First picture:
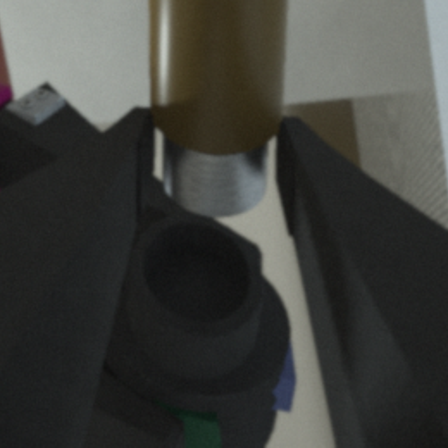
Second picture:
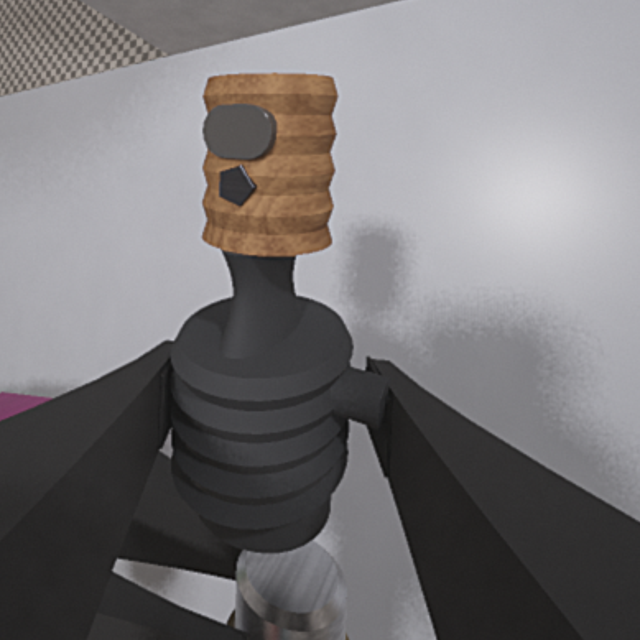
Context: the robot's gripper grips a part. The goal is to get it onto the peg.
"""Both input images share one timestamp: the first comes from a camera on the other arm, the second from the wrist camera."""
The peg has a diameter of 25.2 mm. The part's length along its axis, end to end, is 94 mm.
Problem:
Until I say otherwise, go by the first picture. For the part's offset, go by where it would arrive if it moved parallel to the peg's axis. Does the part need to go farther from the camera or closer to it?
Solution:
Farther from the camera, by 6.6 mm.
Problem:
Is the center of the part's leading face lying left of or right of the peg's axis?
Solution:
left
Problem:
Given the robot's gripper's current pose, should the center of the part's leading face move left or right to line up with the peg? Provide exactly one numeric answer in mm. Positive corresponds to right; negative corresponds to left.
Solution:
3.9
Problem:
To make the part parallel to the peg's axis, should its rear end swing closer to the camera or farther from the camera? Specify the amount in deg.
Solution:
closer, 2 deg
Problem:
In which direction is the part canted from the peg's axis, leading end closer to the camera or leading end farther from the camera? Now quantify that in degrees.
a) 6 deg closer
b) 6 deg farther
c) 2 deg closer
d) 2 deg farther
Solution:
c
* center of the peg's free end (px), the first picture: (213, 183)
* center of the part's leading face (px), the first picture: (196, 267)
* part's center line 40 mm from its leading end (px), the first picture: (183, 390)
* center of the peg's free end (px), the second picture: (290, 567)
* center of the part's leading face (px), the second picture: (260, 491)
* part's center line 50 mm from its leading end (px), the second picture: (265, 283)
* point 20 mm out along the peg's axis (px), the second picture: (293, 484)
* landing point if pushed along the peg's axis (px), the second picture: (257, 565)
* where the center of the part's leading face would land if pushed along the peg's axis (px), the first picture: (197, 202)
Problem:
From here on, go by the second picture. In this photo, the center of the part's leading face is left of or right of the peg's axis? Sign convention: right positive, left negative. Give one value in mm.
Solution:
-7.6
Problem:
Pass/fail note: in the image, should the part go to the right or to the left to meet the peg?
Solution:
To the right
